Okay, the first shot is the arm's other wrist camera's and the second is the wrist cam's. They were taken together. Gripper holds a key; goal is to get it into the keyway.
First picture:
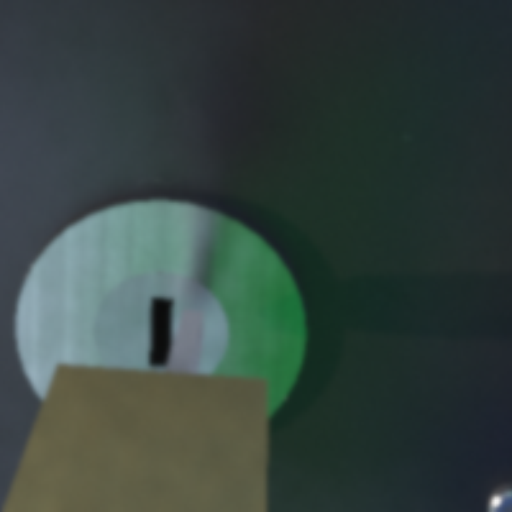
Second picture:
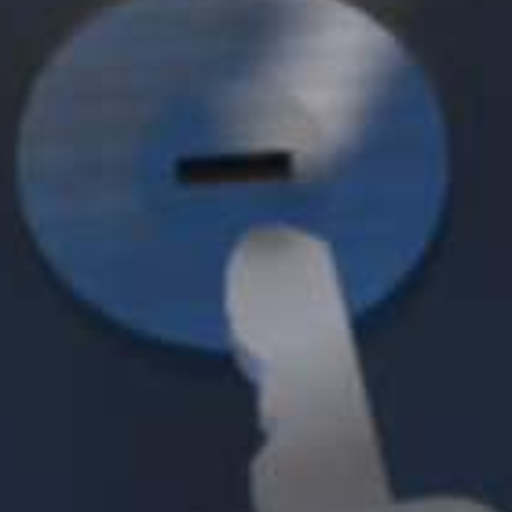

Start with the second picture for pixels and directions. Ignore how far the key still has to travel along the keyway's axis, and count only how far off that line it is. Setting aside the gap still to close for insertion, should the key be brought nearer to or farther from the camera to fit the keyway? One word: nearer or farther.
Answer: nearer
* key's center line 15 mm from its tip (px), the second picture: [292, 372]
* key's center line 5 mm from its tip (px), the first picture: [187, 357]
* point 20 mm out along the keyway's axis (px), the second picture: [204, 353]
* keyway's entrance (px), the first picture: [161, 332]
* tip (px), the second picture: [265, 239]
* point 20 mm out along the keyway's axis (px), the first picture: [135, 464]
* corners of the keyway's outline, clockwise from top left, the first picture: [150, 296], [173, 297], [171, 367], [148, 366]
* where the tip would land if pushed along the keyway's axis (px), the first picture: [196, 315]

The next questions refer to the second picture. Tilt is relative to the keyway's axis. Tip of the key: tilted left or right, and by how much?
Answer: Left by 10°

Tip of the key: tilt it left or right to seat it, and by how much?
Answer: Right by 10°
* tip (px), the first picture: [193, 335]
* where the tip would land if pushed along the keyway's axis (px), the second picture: [269, 209]
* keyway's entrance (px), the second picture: [234, 167]

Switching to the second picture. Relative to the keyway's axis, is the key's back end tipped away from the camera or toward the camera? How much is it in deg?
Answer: toward, 4°

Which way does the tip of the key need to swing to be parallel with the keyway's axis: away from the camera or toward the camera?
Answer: toward

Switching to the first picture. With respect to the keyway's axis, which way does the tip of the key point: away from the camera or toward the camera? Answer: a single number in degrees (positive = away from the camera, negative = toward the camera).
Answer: 11
